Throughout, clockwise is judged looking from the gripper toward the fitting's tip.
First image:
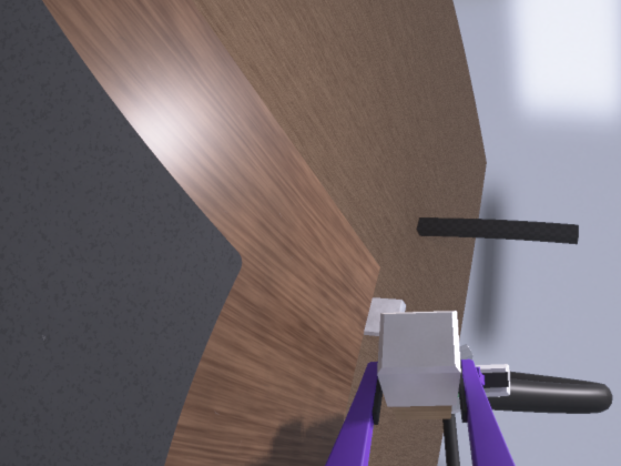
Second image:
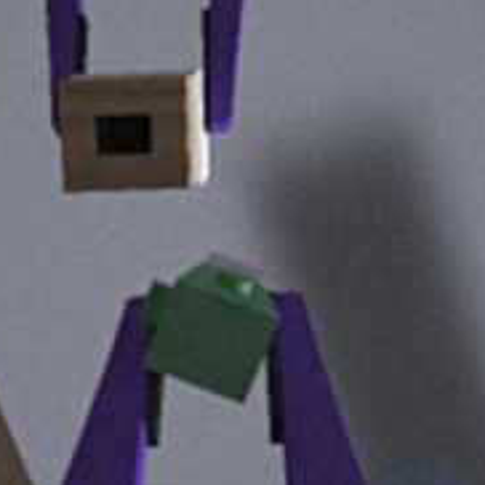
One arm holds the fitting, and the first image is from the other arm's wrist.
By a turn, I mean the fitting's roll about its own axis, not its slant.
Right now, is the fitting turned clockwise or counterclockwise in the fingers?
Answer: Clockwise
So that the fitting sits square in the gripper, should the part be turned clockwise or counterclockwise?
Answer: Counterclockwise
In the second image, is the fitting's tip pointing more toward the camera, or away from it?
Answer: Away
